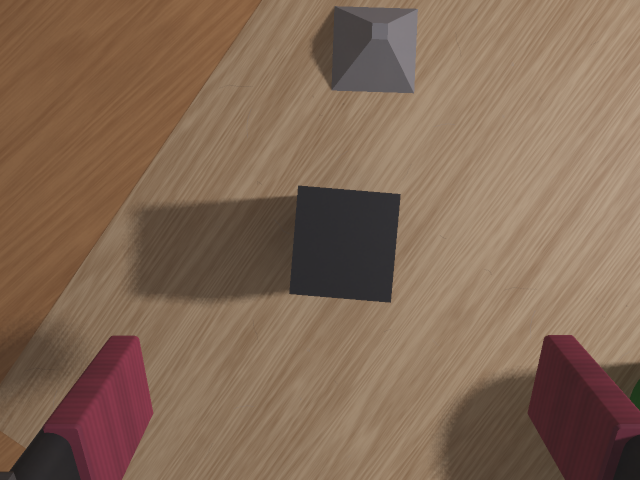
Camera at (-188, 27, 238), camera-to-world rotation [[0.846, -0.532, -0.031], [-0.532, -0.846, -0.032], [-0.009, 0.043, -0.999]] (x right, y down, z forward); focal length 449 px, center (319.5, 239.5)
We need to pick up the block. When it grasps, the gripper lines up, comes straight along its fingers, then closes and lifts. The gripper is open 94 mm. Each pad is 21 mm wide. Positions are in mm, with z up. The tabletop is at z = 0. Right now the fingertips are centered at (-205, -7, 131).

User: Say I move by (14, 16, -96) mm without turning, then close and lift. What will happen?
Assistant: It's held firmly, and lifts cleanly.

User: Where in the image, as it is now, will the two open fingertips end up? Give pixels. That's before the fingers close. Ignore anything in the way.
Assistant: (236, 257) and (442, 257)

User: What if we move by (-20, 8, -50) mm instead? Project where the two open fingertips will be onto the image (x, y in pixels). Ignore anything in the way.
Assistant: (143, 337) and (407, 337)

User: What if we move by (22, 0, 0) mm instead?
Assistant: (223, 328) and (613, 327)
